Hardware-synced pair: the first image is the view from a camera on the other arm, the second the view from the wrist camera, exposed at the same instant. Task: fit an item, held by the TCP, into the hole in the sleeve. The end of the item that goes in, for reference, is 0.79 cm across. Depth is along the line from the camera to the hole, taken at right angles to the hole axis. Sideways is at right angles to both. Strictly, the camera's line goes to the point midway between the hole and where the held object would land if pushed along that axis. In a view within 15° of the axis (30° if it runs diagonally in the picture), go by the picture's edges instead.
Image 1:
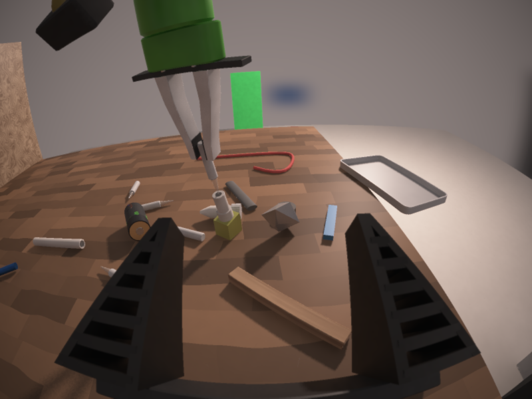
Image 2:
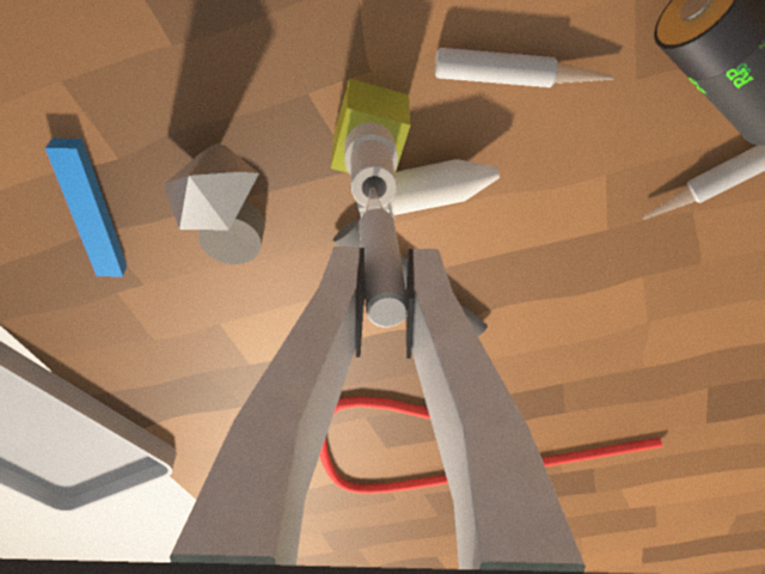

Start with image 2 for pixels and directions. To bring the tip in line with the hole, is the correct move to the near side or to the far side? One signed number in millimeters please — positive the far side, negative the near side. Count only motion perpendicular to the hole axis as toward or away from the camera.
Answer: -0.3
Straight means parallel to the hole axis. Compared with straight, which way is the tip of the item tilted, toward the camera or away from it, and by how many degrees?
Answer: Toward the camera, 1.8°
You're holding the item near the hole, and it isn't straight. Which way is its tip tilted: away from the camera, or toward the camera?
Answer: toward
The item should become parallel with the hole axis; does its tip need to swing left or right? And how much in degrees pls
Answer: Right, 0.7°
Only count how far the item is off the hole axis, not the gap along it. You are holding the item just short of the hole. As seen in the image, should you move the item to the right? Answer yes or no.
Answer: Yes
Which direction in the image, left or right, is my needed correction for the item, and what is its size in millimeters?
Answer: Right, 0.7 mm
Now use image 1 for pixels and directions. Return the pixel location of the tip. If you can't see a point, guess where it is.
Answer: (218, 194)
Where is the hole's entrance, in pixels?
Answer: (218, 194)
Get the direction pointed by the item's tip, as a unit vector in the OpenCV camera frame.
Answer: [0.16, 0.77, 0.61]
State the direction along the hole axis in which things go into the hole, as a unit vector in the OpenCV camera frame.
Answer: [0.16, 0.75, 0.64]
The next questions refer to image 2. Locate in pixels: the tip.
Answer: (372, 189)
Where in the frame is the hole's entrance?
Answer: (374, 187)
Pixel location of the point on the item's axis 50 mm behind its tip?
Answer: (382, 270)
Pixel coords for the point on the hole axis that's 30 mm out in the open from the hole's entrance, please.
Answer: (378, 229)
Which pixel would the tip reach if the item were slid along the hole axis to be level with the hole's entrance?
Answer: (372, 188)
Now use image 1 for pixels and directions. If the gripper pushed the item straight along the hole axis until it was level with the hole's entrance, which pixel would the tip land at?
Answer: (218, 194)
